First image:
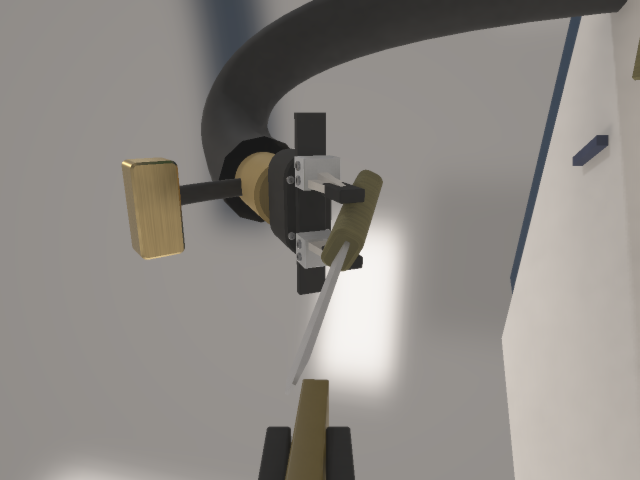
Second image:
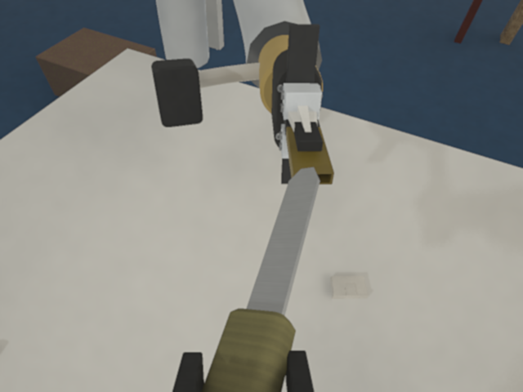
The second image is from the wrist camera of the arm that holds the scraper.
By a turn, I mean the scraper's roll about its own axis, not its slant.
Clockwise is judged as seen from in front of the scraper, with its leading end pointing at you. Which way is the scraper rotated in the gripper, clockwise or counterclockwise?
Clockwise
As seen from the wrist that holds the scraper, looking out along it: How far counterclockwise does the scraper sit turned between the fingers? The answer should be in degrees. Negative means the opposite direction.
28.6
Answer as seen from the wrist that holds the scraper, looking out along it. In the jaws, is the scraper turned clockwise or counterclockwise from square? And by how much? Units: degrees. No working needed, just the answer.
Counterclockwise, 28.6 deg
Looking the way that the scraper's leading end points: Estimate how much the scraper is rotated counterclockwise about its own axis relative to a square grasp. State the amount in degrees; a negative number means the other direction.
28.6
